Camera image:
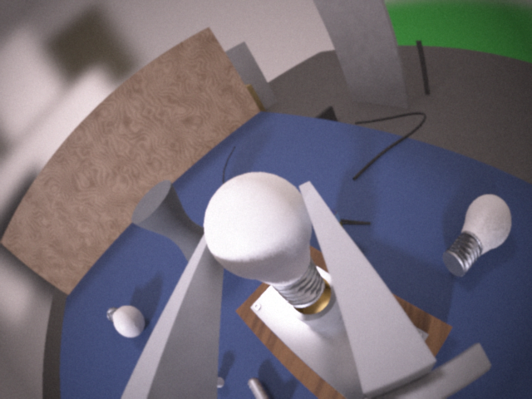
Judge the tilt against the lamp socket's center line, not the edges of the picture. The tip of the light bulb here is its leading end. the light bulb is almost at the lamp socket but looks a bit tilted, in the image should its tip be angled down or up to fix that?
its tip should be angled up.
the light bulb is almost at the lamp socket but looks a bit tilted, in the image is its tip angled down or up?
its tip is angled down.
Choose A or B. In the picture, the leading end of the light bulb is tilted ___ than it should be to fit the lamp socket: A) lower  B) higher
A
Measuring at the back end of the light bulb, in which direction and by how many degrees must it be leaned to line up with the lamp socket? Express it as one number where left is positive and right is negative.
-2°
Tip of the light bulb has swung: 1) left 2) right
2
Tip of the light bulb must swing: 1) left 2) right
1
